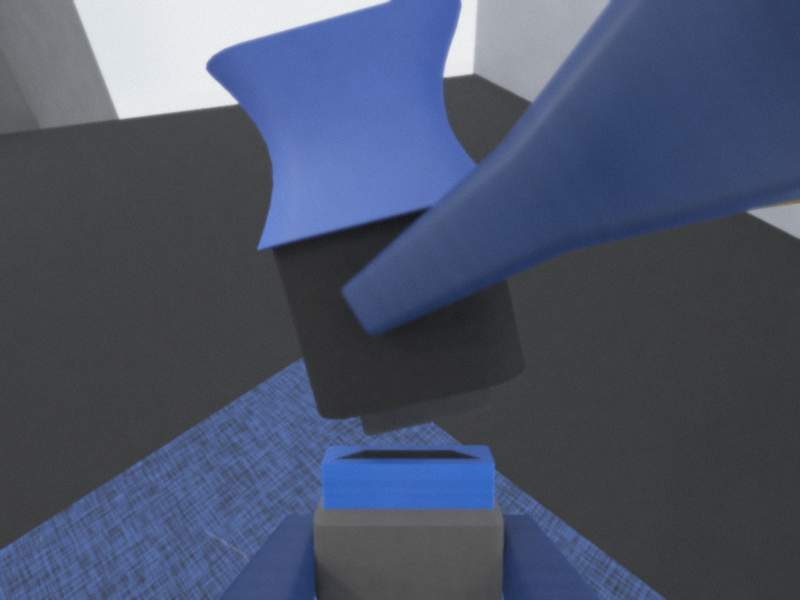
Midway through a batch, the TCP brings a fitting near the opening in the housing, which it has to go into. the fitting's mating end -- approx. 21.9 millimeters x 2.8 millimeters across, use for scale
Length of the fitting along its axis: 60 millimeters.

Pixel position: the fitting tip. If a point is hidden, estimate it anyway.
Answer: (429, 419)

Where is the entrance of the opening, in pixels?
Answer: (407, 454)

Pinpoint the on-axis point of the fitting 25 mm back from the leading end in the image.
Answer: (393, 275)

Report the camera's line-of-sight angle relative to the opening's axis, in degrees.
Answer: 66 deg

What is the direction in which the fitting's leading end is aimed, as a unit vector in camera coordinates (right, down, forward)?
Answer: [0.24, 0.96, 0.14]

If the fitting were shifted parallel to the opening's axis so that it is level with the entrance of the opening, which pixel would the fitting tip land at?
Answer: (429, 445)

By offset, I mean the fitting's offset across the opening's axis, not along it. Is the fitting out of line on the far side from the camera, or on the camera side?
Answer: On the far side from the camera, 3.7 mm.

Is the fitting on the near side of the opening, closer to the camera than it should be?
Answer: No

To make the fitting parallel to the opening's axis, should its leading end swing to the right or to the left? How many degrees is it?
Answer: left, 13 deg

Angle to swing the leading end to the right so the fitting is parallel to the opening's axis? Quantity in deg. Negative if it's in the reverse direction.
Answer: -13

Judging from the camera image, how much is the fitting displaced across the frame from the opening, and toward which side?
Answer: 3.5 mm toward the right

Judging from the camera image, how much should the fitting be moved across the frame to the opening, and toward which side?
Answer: 3.5 mm toward the left

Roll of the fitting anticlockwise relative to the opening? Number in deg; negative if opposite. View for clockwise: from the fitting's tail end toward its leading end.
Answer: -1

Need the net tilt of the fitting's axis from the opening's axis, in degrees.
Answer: 13 deg
